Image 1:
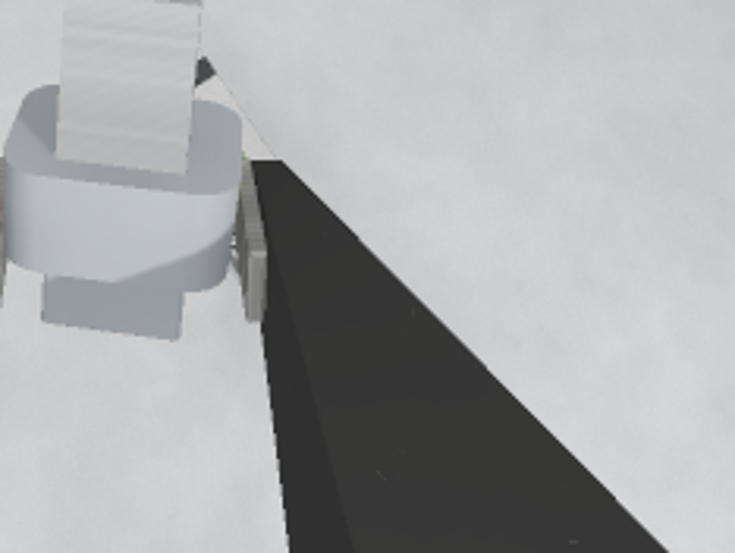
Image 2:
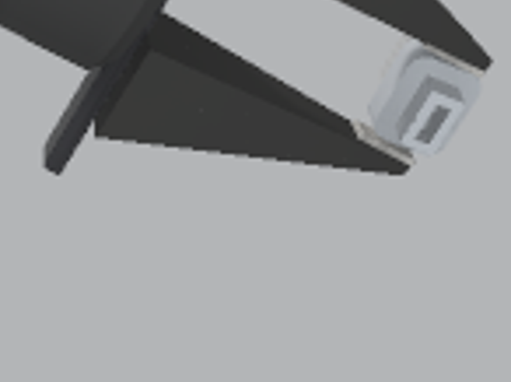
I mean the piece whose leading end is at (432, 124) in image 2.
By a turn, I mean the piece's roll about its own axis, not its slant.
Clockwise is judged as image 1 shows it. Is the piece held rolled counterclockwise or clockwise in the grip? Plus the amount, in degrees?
Clockwise, 7°
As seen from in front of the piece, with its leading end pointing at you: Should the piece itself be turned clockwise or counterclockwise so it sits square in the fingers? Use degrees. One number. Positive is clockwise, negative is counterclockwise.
7
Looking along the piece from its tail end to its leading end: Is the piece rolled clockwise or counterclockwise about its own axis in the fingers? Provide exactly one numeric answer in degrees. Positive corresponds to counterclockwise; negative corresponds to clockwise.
-7
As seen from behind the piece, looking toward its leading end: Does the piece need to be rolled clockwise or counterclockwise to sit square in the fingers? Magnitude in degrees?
Counterclockwise, 7°
